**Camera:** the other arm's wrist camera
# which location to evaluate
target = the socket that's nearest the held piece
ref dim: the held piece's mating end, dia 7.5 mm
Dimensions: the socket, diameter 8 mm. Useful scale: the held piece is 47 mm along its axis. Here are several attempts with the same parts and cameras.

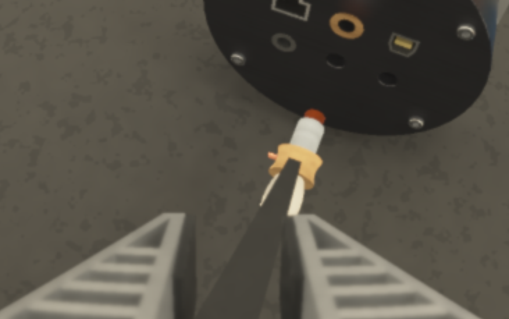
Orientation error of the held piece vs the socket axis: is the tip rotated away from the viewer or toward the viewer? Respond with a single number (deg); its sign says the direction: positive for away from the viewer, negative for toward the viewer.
0
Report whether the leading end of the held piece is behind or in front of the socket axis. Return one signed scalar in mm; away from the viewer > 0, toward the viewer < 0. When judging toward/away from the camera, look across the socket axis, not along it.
0.0
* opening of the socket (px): [335, 60]
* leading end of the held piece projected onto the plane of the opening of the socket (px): [335, 60]

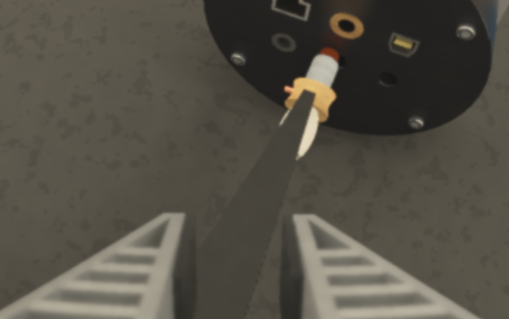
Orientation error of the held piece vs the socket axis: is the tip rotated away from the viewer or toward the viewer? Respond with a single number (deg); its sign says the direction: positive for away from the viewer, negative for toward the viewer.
-2
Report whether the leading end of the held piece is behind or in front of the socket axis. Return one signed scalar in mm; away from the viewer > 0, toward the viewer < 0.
-4.7
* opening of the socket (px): [335, 60]
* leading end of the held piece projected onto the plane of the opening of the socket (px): [331, 51]
